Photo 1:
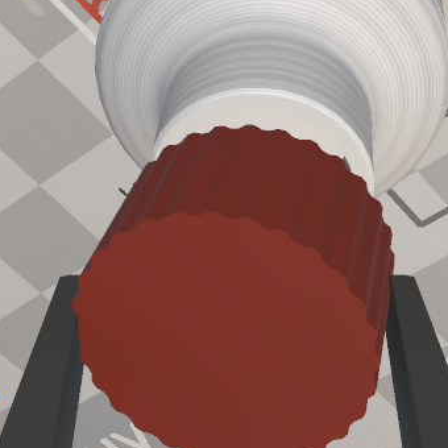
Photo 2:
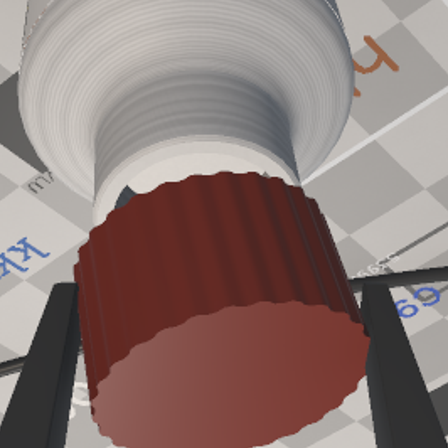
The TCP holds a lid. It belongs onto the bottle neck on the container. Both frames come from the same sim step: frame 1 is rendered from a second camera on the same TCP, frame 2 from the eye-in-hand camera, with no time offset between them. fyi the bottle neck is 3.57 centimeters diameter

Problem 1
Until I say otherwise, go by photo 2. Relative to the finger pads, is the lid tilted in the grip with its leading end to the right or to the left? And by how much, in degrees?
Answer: Left, 12.4°
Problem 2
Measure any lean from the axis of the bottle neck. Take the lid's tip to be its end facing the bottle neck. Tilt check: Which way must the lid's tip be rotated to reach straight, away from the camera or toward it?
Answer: The tip must be rotated 6.0° away from the camera.
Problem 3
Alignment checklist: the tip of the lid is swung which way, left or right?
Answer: left
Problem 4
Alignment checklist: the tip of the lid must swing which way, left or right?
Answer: right
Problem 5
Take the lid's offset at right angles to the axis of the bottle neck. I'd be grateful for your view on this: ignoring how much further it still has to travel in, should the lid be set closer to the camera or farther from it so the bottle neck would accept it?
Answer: farther
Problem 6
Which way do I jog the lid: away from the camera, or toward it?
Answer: away
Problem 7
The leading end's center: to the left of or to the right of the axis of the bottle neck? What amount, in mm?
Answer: 0 mm
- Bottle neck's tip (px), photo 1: (259, 187)
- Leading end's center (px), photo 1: (256, 246)
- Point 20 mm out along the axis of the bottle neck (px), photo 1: (250, 273)
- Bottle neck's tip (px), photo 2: (199, 217)
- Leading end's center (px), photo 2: (202, 258)
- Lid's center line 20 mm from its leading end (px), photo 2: (230, 370)
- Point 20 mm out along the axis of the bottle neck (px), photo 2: (208, 311)
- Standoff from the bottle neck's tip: 11 mm
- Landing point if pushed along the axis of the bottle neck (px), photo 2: (197, 208)
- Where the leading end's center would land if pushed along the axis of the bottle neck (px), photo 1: (261, 199)
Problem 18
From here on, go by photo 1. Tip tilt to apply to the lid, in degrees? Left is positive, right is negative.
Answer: +8.0°
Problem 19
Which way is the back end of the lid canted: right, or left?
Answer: It's canted left.
